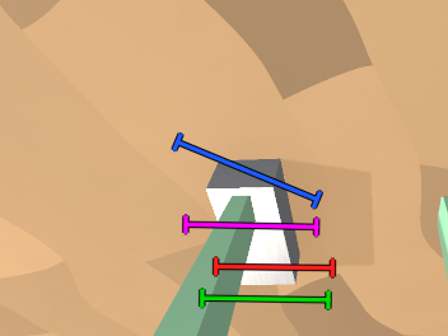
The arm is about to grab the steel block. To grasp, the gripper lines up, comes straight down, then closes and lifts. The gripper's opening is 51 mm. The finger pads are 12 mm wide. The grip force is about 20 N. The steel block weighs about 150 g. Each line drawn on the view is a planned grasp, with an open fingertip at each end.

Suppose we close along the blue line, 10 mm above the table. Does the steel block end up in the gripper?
No
